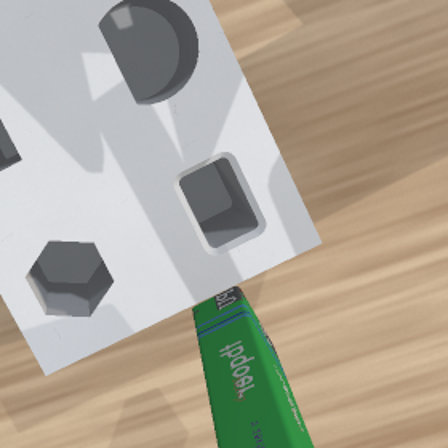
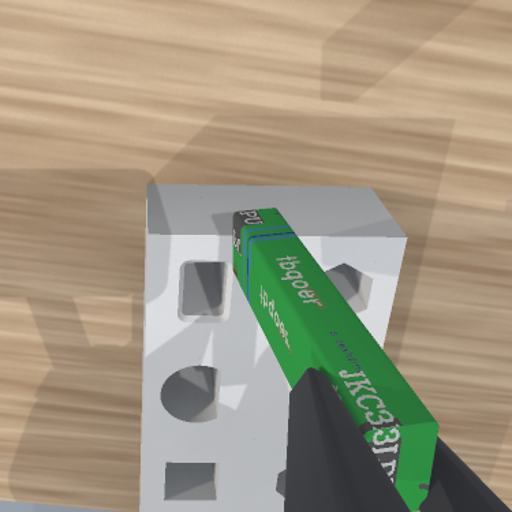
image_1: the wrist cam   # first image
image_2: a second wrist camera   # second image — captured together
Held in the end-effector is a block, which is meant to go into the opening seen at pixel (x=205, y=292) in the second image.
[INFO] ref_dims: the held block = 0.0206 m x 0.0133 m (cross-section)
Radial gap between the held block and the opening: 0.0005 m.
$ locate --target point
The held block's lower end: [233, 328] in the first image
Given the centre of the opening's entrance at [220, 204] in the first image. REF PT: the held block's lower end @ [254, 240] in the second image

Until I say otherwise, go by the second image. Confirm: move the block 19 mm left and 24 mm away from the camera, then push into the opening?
No. Swing the block's back end 7° left, pivoting on its tip. Turn it 4° clockwise, as seen from its back end. Then make that move, and push it straight in.
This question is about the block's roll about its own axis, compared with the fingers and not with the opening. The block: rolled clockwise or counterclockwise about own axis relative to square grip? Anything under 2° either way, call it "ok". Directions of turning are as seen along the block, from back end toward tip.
counterclockwise
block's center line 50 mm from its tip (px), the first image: [265, 437]
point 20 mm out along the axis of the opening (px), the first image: [236, 218]
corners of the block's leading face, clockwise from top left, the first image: [190, 307], [238, 283], [276, 349], [228, 371]
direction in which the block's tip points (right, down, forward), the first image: [0.12, -0.31, 0.94]
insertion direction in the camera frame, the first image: [0.04, -0.21, 0.98]
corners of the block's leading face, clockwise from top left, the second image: [232, 211], [277, 206], [275, 268], [232, 273]
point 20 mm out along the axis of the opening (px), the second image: [211, 330]
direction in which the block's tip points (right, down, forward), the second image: [-0.13, -0.38, 0.92]
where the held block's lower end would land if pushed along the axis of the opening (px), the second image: [248, 219]
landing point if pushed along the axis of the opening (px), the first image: [223, 313]
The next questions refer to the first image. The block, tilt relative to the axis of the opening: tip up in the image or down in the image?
up
